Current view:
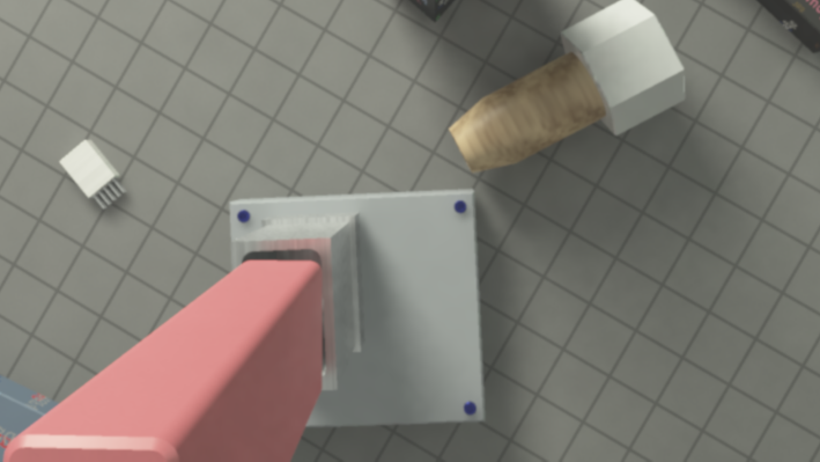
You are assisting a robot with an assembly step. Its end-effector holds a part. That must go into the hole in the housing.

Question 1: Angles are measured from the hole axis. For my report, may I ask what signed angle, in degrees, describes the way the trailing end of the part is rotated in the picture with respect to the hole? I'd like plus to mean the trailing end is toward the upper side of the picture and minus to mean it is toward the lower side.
-2°

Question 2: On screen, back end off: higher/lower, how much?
Lower, 2°

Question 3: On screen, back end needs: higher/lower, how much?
Higher, 2°

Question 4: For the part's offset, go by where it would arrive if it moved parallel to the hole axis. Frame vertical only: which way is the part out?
Toward the bottom

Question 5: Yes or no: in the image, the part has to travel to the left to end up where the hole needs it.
Yes

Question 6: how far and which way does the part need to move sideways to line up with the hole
1.5 mm left

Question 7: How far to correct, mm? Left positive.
1.5 mm

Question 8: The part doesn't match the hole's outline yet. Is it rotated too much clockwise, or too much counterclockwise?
It's rotated too much clockwise.
